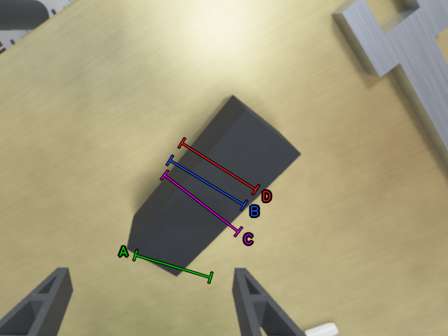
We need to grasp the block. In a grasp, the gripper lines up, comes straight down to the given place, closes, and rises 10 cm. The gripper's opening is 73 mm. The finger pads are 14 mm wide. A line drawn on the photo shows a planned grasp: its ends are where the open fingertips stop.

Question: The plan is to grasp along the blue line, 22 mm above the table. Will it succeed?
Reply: Yes
